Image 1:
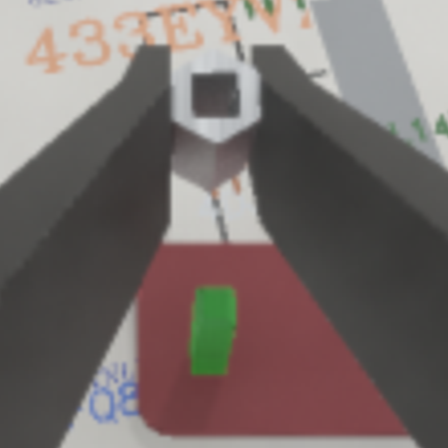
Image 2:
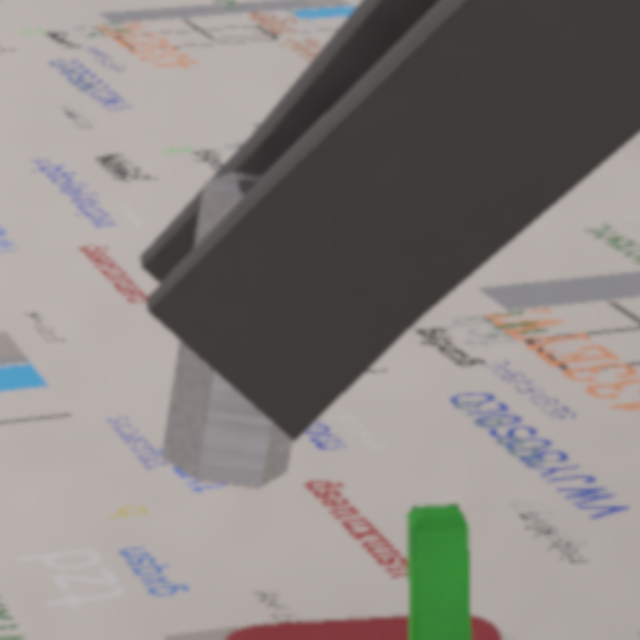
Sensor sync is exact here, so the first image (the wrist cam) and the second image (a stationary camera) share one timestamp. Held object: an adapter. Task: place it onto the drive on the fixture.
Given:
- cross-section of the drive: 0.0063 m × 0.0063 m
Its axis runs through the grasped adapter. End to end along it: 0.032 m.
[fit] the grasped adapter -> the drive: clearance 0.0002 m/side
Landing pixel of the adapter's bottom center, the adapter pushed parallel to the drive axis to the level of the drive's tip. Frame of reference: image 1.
[205, 167]
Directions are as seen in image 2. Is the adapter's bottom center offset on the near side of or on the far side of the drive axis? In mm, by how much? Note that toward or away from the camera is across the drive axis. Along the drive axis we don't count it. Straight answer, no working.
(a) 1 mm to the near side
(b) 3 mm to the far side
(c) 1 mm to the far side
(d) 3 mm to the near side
d
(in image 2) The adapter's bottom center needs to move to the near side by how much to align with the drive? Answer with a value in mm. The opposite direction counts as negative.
-3
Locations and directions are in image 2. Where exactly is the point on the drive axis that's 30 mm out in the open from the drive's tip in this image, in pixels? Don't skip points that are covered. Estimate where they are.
[432, 248]
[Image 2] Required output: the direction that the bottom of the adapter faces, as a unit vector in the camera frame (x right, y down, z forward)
[-0.16, 0.97, 0.17]
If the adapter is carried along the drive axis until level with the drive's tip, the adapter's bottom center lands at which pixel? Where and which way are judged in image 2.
[225, 525]
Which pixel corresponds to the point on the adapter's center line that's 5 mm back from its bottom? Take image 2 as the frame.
[231, 423]
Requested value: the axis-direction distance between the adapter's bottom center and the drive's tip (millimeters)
7 mm
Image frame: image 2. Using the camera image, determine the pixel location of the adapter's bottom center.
[224, 467]
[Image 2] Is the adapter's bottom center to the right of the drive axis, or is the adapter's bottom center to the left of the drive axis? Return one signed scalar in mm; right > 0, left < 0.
-23
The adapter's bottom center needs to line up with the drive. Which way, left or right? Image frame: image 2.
right
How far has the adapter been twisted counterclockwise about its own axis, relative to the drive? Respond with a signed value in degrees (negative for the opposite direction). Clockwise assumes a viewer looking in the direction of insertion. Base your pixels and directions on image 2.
2
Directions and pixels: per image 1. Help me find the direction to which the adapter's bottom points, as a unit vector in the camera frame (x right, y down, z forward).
[0.00, 0.41, 0.91]
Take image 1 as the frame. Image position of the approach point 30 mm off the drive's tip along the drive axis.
[227, 237]
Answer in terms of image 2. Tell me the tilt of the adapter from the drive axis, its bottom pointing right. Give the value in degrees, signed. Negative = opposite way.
-10
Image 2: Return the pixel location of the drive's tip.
[437, 510]
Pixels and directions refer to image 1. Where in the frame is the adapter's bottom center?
[207, 151]
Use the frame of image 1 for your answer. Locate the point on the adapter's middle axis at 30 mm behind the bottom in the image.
[215, 98]
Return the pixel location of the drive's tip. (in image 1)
[216, 305]
